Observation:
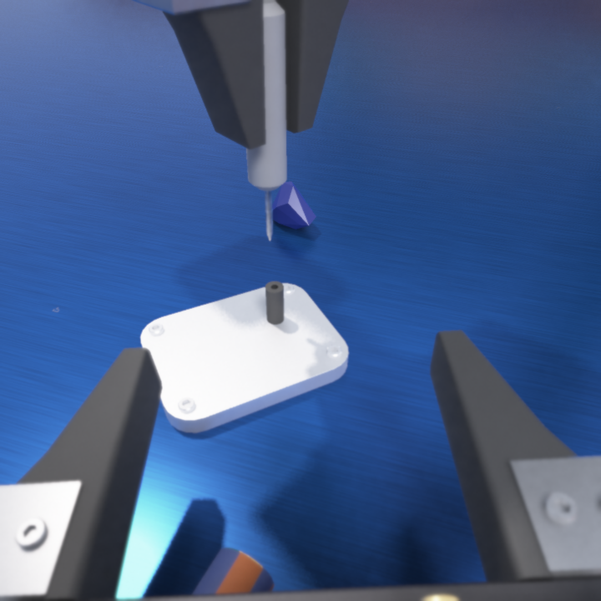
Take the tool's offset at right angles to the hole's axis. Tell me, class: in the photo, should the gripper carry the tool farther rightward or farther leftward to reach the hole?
It should carry it farther rightward.
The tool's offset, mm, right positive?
-0.9 mm
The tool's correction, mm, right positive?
0.9 mm
